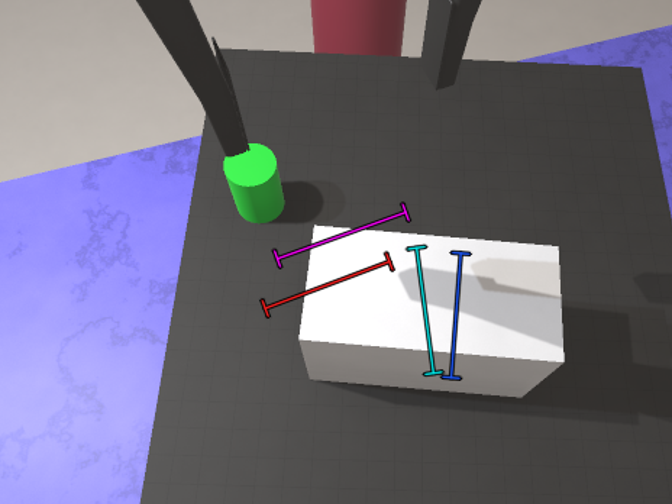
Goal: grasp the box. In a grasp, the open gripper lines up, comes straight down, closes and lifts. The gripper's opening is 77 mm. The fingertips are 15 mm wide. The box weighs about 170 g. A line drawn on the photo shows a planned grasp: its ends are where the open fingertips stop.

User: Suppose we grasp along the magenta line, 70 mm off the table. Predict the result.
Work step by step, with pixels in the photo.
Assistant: Open fingertips: (277, 258) and (405, 212)
Way in: clear.
The fingers overlap it by 4 mm from their tips.
They meet a corner or a slope.
That's too steep for friction to hold.
Answer: It slips out as the fingers close.
